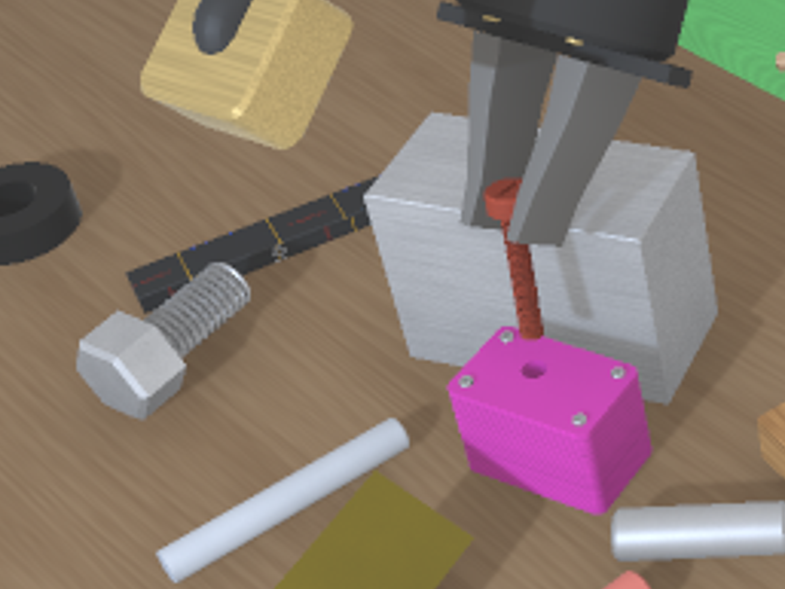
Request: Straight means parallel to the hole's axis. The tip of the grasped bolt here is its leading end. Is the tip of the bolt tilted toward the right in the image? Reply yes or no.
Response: no
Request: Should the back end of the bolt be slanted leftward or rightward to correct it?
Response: It should be slanted leftward.
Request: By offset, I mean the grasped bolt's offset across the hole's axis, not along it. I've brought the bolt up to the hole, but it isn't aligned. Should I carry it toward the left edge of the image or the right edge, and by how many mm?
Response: The left edge, 2 mm
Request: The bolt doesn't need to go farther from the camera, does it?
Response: No, it doesn't.
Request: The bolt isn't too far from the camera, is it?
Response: Yes, it is.
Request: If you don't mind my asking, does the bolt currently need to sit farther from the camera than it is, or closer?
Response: closer
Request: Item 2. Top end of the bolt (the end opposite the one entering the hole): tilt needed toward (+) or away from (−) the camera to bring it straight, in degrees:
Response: 7.6°
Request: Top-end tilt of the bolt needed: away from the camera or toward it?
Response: The top end needs tilting 7.6° toward the camera.
